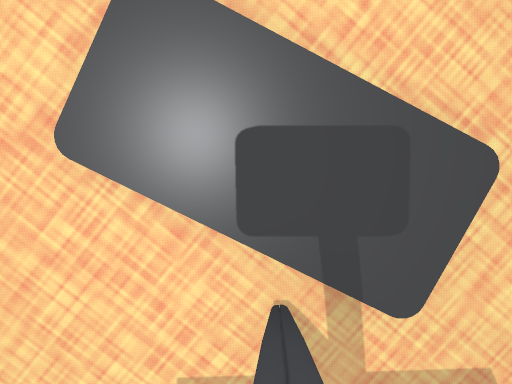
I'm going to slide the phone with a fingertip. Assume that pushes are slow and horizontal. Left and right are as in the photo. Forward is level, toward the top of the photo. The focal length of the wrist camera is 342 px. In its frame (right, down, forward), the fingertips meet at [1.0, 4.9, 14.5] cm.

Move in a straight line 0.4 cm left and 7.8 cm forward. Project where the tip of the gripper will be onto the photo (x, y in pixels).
[269, 122]

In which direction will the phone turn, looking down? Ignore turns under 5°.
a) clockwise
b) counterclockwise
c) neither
c
